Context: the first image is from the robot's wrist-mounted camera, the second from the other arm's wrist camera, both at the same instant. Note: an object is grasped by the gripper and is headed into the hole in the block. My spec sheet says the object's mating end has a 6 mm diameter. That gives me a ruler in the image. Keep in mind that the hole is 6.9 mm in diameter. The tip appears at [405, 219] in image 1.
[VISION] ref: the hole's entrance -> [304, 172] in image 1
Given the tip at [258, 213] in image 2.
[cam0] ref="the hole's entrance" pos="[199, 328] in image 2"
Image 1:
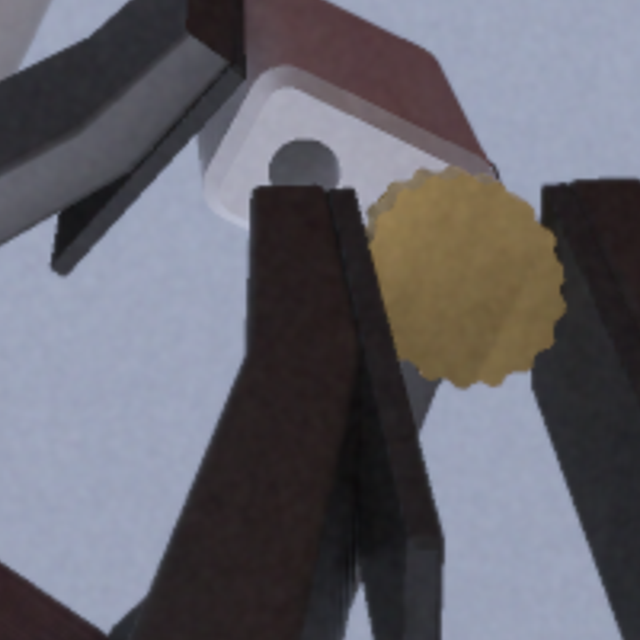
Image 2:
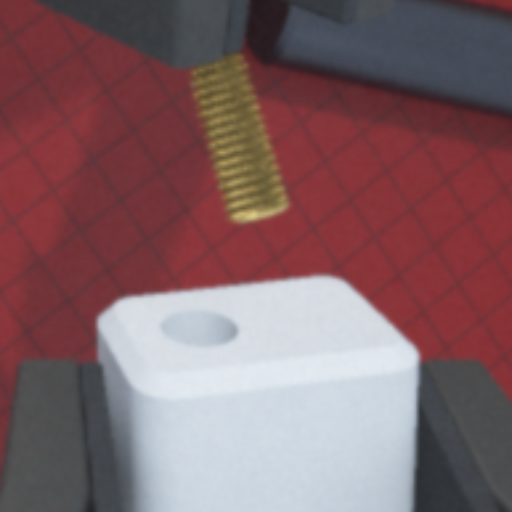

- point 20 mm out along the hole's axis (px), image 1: [334, 291]
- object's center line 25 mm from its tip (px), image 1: [456, 272]
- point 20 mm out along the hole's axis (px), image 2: [199, 112]
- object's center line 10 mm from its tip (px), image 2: [227, 107]
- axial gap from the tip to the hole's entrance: 8.6 mm
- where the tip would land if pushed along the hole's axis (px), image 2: [257, 301]
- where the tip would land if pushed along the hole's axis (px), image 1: [387, 172]
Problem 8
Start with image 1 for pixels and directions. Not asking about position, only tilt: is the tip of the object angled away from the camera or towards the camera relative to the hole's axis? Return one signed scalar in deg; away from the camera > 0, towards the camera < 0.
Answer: 20
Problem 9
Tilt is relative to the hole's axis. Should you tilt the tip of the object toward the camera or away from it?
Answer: toward
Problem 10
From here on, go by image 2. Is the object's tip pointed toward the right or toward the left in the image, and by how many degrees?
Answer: Toward the right, 16°
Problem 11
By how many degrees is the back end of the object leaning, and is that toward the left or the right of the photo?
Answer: 16°, toward the left.
